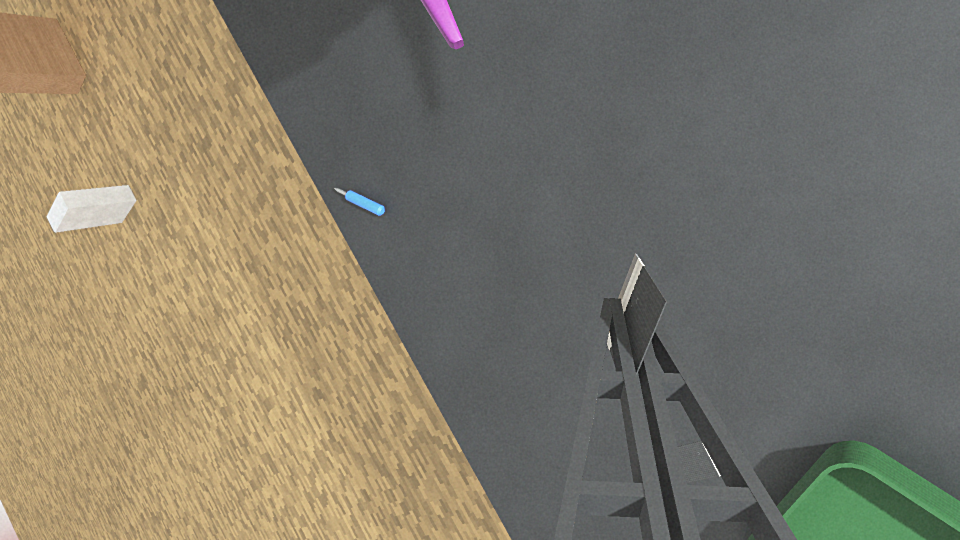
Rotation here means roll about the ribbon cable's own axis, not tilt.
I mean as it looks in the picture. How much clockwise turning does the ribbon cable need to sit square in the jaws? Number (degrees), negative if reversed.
-15
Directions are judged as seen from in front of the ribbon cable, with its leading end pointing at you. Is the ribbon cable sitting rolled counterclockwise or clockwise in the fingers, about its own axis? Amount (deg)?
counterclockwise, 15 degrees
